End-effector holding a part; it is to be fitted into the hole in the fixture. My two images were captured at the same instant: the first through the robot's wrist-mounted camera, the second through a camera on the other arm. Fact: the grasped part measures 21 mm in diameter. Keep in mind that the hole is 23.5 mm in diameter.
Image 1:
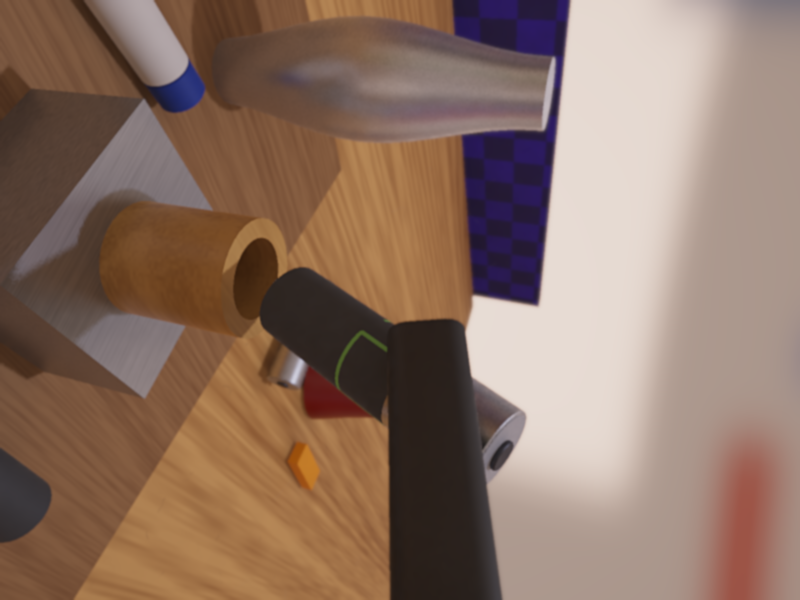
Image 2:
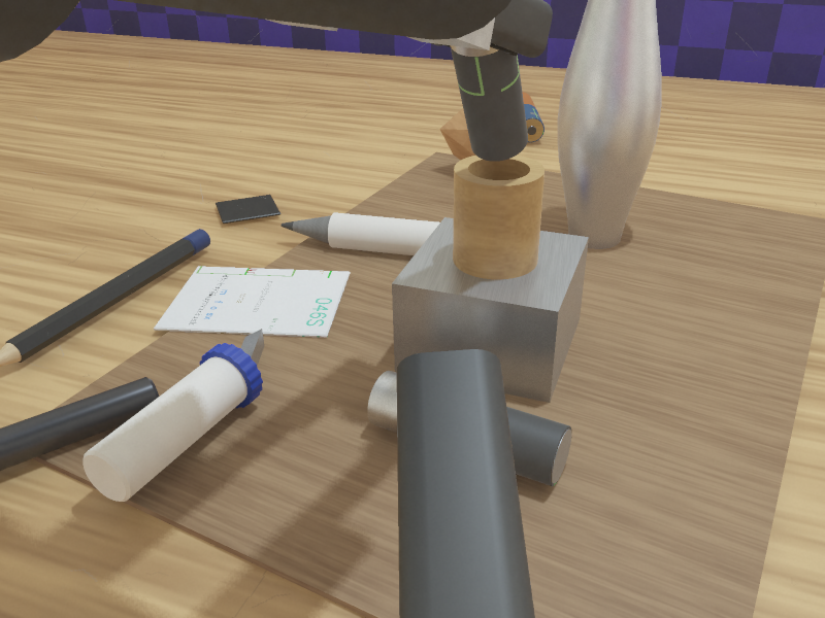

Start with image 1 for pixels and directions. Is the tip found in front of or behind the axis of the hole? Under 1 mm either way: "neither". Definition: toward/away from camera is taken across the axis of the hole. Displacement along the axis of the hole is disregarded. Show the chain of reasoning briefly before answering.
Image 1: tip at (290, 300), hole at (257, 279)
Image 2: tip at (499, 141), hole at (499, 168)
Let g be the gap along the axis, d the offset away from image 1's camera, and s the offset downward in image 1
s ≈ 4.2 mm
In image 1 it looks 9.7 mm out along the axis: 0.86 g + 0.5 d - 0.01 s = 9.7
In image 2 it looks -0.2 mm across the axis (right is positive): 0.97 d + 0.26 s = -0.2
Solving: g = 12.1 mm, d = -1.3 mm
So: In front
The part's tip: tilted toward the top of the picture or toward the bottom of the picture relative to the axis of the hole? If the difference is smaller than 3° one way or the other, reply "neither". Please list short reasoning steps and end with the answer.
Tip at (290, 300)
50 mm back along its center line: (428, 401)
If it were straight, that would be at (469, 335)
The difference has a component of 69.4 px toward the bottom of the picture
At about 4.19 px/mm, that's 69.4 / 4.19 = 16.6 mm
Its tail end leans asin(16.6 / 50) = 19° that way, so its tip points toward the top of the picture
So: Up
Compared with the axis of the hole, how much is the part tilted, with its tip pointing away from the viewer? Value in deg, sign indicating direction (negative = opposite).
16
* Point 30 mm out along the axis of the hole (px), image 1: (355, 297)
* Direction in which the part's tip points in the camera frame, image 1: [-0.73, -0.46, 0.50]
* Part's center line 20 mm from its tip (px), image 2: (492, 98)
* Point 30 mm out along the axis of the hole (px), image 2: (502, 89)
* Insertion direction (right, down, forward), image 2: [0.02, 0.85, 0.52]
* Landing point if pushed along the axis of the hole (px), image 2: (498, 173)
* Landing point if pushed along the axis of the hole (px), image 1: (251, 293)
